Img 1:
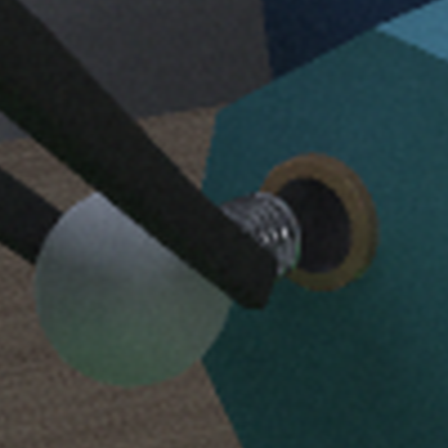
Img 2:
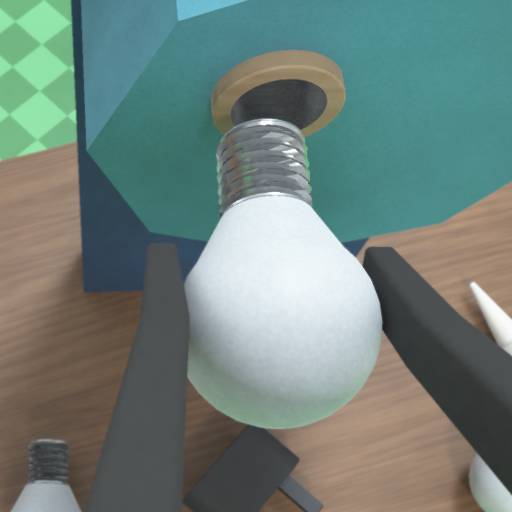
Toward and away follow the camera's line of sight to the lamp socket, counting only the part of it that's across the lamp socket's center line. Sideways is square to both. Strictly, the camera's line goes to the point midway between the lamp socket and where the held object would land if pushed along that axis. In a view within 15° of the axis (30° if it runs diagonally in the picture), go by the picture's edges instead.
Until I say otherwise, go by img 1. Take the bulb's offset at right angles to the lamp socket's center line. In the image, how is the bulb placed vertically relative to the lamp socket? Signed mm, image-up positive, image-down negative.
+2 mm
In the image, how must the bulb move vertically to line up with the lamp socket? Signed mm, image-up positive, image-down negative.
-2 mm
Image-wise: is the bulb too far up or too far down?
Too far up
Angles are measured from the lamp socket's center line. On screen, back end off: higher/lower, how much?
Higher, 5°
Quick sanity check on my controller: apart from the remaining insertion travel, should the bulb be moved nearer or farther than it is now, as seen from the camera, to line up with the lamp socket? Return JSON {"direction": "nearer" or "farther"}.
{"direction": "nearer"}
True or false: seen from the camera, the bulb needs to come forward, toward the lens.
True
